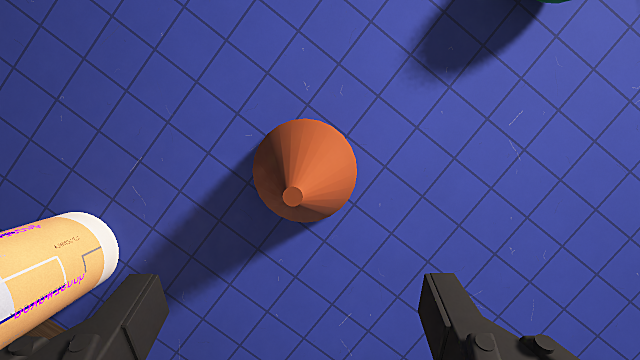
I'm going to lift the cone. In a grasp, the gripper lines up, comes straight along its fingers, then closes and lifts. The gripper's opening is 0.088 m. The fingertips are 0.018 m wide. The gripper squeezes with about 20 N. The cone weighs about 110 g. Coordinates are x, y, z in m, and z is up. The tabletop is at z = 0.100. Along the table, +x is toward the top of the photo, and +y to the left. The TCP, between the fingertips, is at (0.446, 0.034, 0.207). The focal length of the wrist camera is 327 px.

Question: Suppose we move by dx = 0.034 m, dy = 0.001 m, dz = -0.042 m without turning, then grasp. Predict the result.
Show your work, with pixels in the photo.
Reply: Open fingertips: (201, 179) and (393, 178)
Their height above the table: 0.064 m
Way in: clear.
The fingers overlap it by 0.028 m from their tips.
Width at the pads: 0.026 m
Once gripped, the pads press on it about 20° from head-on.
Weight: about 110 g
Center of mass: (302, 176)
The pads can hold that.
Answer: It's held firmly, and lifts cleanly.

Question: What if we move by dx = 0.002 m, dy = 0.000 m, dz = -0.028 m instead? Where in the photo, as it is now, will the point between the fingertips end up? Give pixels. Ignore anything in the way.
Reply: (298, 258)

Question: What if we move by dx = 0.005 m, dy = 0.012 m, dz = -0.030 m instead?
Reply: (270, 249)
